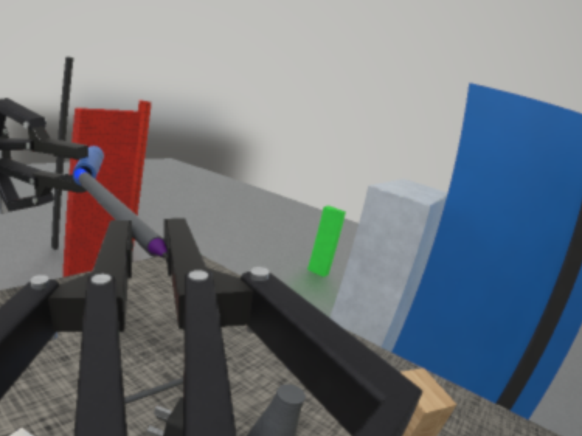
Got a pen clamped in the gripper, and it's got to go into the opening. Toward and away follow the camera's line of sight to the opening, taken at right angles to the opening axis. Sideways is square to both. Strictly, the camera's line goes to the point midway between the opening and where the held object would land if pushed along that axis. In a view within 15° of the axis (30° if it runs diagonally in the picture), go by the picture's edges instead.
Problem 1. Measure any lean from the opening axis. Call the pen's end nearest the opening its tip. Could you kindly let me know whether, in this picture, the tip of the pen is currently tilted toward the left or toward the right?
The tip is tilted toward the left.

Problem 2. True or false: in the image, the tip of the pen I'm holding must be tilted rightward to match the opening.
True

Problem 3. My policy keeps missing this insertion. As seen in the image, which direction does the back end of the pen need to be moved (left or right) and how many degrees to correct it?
Left, 16.7 degrees

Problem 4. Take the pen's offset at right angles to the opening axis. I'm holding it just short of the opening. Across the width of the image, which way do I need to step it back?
To the right.

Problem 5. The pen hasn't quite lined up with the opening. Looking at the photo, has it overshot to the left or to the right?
It has overshot to the left.

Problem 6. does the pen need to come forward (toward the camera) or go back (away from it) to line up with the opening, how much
back, 2.9 mm

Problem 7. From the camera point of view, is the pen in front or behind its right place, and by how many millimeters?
In front, 2.9 mm

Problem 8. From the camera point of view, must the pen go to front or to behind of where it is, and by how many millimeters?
To behind, 2.9 mm

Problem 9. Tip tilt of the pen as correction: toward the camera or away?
As correction, the tip should be tilted 12.2° toward the camera.

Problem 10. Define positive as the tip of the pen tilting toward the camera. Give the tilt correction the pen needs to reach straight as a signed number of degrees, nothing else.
12.2
